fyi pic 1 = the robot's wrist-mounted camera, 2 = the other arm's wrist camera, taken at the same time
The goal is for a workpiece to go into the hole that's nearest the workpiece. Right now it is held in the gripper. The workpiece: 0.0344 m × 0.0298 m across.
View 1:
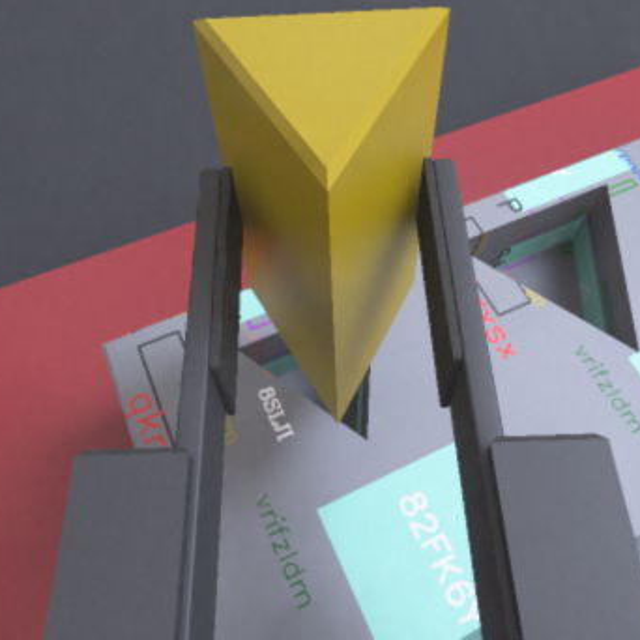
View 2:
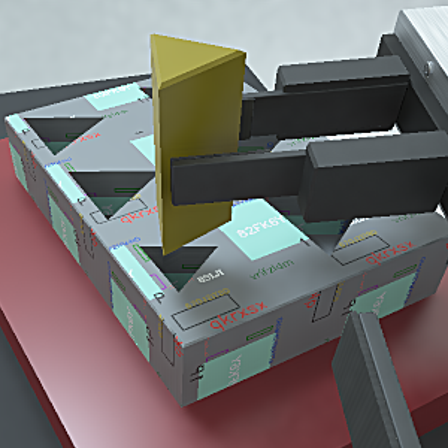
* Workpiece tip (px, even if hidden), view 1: (333, 330)
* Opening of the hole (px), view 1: (325, 358)
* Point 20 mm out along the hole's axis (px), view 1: (332, 318)
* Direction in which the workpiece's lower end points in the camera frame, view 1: [0.05, 0.61, 0.79]
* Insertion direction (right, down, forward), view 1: [-0.05, 0.58, 0.81]
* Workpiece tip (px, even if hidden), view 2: (183, 227)
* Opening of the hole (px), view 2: (178, 261)
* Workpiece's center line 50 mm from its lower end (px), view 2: (184, 119)
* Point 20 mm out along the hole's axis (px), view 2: (179, 223)
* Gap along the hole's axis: 17.9 mm
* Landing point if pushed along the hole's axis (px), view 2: (182, 260)
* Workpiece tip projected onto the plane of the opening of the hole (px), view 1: (327, 365)

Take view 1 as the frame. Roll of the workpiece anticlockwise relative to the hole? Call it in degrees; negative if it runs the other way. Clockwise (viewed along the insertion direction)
-24

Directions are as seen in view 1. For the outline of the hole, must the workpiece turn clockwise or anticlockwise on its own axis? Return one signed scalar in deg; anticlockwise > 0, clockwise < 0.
24

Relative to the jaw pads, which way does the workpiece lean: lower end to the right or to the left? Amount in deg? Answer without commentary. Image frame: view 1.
0°

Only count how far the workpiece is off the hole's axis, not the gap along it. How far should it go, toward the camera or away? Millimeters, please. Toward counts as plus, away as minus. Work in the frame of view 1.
-1.6 mm

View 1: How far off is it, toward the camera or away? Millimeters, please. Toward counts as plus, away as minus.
+1.6 mm

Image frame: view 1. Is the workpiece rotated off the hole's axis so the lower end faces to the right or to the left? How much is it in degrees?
Right, 6°

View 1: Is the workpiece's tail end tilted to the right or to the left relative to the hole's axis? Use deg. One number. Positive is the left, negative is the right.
6
